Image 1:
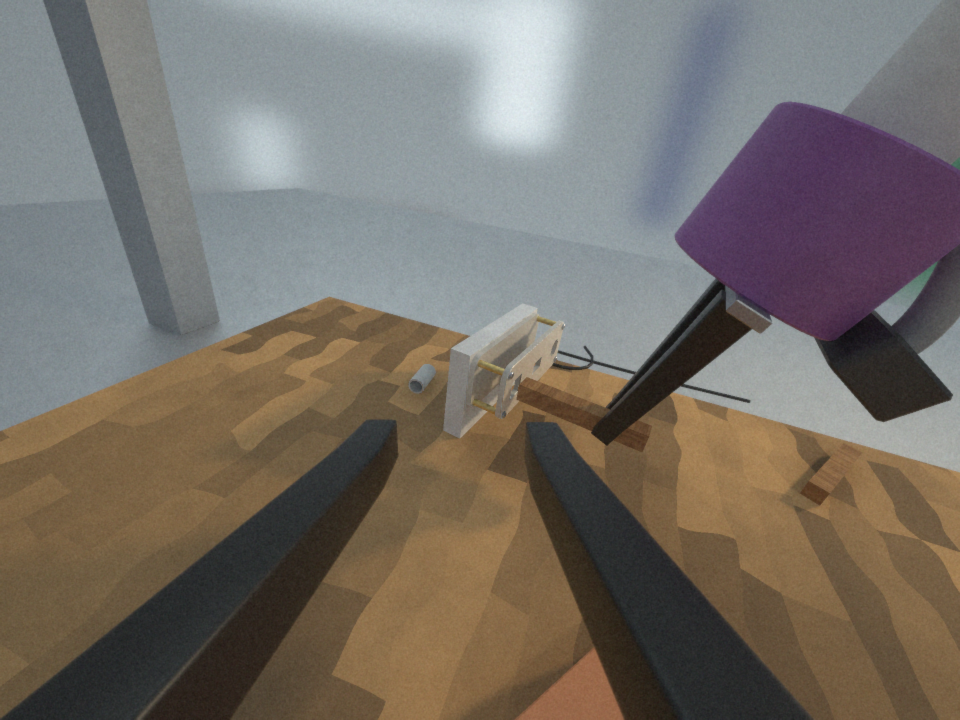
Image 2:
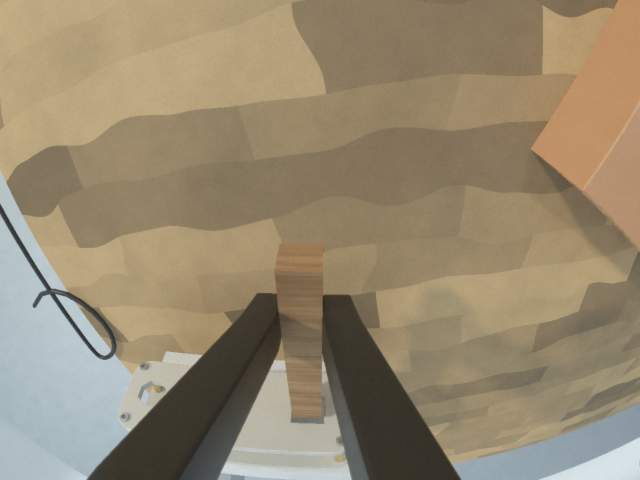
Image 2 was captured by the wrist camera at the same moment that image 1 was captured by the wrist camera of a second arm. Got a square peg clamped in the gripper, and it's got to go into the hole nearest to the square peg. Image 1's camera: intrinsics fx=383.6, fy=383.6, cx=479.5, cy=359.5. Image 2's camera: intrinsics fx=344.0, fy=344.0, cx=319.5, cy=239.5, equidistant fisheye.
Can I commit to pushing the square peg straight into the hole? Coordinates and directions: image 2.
Yes. It's lined up and straight, so slide it straight in.
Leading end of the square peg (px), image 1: [521, 388]
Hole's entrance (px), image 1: [515, 386]
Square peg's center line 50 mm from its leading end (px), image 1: [588, 415]
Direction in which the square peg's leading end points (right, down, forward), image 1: [-0.86, -0.34, 0.39]
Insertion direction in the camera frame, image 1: [-0.86, -0.33, 0.38]
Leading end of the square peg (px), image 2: [307, 405]
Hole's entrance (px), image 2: [308, 408]
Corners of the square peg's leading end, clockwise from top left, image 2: [294, 393], [321, 394], [321, 418], [292, 417]
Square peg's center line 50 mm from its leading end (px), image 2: [303, 341]
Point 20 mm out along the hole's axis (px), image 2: [307, 388]
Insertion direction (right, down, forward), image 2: [0.00, 0.82, 0.57]
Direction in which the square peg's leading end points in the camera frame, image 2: [0.00, 0.82, 0.57]
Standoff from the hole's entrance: 4.3 mm
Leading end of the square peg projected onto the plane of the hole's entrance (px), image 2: [307, 409]
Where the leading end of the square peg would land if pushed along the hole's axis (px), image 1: [516, 386]
